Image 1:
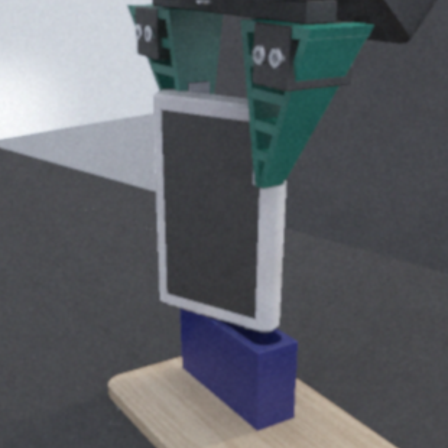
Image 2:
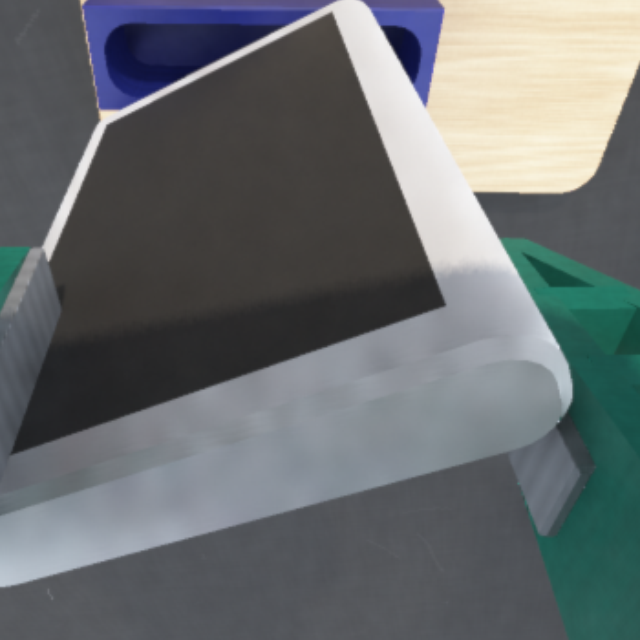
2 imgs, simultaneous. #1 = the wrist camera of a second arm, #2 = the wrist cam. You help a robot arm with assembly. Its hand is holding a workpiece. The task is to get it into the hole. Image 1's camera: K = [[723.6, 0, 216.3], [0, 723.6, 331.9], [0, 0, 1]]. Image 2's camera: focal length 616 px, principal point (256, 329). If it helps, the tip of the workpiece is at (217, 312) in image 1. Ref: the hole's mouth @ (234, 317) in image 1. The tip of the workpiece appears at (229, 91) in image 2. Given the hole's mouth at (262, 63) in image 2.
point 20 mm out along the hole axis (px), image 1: (234, 270)
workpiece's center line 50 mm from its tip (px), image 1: (218, 190)
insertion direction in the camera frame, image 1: [0.01, 0.90, 0.44]
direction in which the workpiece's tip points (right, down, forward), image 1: [0.00, 0.88, 0.47]
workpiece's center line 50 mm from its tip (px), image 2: (220, 250)
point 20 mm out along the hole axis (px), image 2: (260, 108)
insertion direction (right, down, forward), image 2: [0.02, -0.66, 0.75]
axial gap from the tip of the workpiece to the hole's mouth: 1.3 mm
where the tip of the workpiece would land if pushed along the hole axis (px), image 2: (229, 88)
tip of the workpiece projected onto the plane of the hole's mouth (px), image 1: (217, 315)
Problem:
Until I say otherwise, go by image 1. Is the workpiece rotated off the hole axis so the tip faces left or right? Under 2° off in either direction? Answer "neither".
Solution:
neither
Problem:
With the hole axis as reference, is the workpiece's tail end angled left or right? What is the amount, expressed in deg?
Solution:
right, 1.0°
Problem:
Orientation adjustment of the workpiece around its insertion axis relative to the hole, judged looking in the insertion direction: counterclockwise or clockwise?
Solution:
clockwise
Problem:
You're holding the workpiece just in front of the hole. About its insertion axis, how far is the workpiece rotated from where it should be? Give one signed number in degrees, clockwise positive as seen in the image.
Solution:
-25.5°
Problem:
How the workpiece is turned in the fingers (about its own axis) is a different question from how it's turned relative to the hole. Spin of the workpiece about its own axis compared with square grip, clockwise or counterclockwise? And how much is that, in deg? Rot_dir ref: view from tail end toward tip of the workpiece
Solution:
counterclockwise, 24.6°
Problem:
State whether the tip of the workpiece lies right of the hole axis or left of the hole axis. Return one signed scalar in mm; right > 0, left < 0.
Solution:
-6.7
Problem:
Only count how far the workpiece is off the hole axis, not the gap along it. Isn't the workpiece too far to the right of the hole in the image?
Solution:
No
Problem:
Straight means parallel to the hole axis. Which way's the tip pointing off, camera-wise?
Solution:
Away from the camera.
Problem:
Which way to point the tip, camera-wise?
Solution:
Toward the camera.
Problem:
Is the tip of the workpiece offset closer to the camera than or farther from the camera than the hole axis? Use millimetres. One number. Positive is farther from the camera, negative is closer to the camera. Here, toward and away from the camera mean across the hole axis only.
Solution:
2.5
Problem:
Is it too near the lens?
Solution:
No
